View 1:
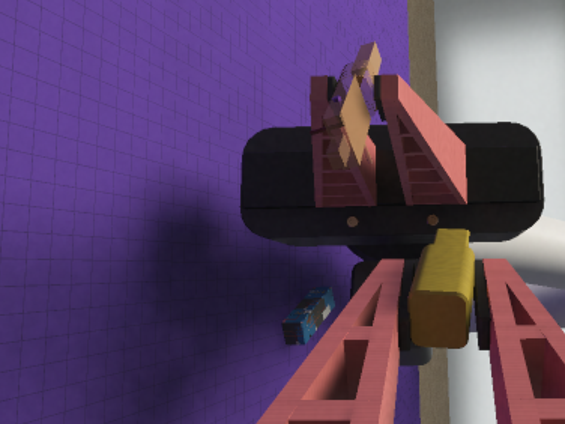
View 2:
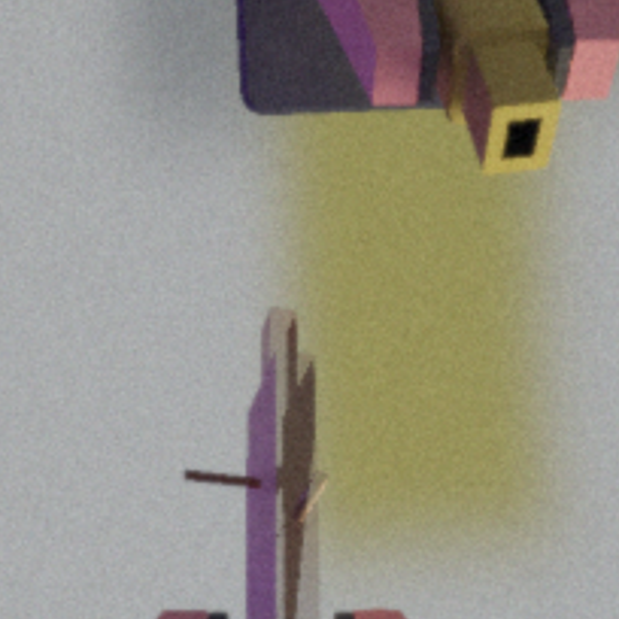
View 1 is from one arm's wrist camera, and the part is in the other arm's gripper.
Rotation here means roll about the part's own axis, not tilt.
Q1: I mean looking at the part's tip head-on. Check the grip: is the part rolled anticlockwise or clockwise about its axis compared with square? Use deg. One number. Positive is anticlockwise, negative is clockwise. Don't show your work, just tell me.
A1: 14.6
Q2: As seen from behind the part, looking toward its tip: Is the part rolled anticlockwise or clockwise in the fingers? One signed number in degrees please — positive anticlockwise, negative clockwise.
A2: -14.6
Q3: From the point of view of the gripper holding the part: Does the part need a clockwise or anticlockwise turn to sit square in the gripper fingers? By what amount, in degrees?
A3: Anticlockwise, 14.6°
